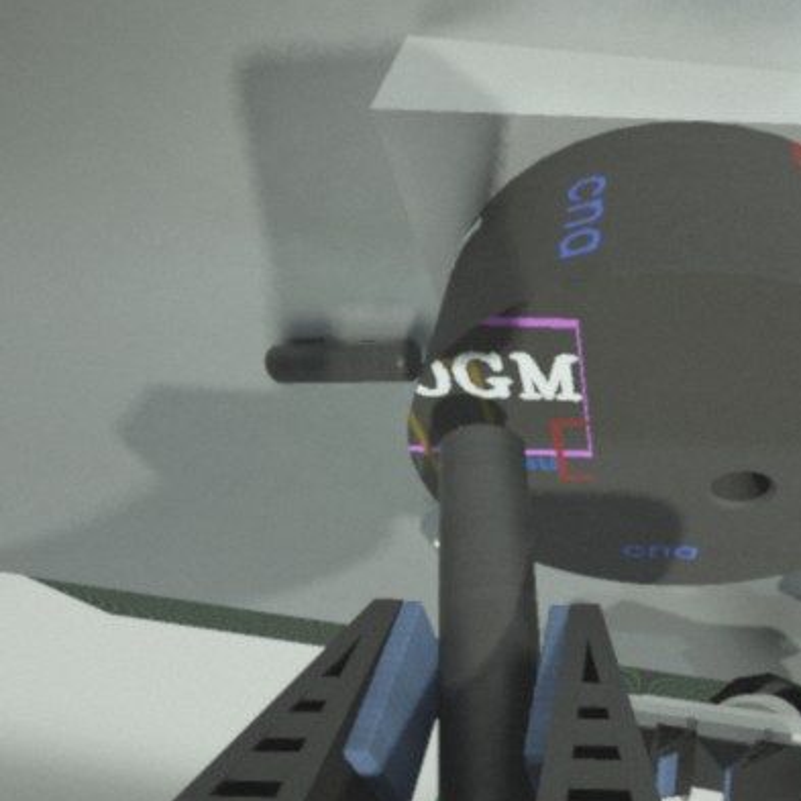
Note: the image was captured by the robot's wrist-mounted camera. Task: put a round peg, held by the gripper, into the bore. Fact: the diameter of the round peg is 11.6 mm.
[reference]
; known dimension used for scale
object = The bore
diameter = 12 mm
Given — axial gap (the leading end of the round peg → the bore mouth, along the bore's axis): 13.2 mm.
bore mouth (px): (740, 490)
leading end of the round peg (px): (483, 441)
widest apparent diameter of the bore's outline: 61 px
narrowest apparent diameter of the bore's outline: 31 px
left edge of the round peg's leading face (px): (450, 444)
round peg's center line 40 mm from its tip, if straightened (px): (418, 749)
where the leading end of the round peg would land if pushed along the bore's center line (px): (497, 371)
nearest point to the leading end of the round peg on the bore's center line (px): (745, 550)

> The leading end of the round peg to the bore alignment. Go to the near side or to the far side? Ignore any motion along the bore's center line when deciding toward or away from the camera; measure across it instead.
far side

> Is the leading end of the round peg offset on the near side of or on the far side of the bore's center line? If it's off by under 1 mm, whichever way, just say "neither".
near side

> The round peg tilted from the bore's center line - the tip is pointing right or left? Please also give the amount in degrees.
left, 10.6°

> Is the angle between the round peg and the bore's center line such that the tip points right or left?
left

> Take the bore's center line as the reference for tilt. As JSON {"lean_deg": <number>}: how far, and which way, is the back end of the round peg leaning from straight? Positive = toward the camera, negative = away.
{"lean_deg": -2.7}

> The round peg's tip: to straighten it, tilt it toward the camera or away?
Away, by 2.7°.
